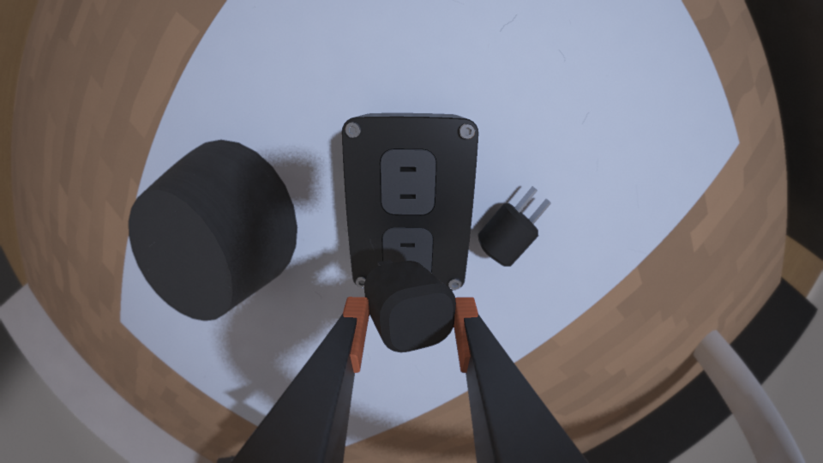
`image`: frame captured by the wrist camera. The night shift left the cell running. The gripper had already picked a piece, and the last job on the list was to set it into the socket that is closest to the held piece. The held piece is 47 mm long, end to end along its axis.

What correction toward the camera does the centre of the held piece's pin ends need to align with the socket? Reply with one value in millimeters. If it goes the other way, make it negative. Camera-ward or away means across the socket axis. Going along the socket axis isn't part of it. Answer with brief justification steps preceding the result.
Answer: Leading end at (384, 274), socket at (407, 256)
Gap along the axis ≈ 10.7 mm
Pushed straight in, it lands at (386, 263)
Its miss has a component of 9.1 px away from the camera
Scale that way ≈ 1.71 px/mm
Offset = 9.1 / 1.71 = 5.3 mm
=> 5.3
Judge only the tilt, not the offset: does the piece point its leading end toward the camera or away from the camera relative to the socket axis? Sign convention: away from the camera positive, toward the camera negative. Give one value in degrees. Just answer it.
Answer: 14
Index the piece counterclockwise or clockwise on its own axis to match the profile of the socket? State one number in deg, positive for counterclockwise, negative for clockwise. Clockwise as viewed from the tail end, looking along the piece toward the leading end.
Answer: -1
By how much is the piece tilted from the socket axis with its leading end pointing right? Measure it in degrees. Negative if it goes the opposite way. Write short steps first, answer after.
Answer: Leading end at (384, 274)
30 mm back along its center line: (405, 301)
If it were straight, that would be at (377, 316)
The difference has a component of 25.9 px right
At about 2.58 px/mm, that's 25.9 / 2.58 = 10.0 mm
Its tail end leans asin(10.0 / 30) = 19° that way, so its leading end points left
=> -19
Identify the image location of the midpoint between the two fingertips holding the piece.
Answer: (410, 306)
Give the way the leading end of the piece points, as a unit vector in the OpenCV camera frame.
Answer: [-0.35, -0.21, 0.91]
